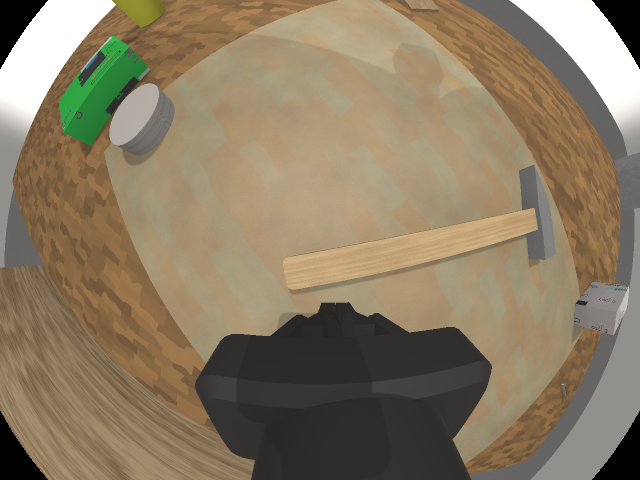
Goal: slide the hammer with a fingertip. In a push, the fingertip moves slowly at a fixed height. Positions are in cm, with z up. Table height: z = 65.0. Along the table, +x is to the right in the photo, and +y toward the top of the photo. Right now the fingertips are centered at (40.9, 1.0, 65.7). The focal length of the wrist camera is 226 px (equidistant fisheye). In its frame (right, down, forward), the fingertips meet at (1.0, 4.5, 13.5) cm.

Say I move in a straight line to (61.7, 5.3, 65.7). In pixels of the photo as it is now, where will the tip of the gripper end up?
(547, 242)

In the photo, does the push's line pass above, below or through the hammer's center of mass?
Below it

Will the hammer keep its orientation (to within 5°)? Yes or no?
No
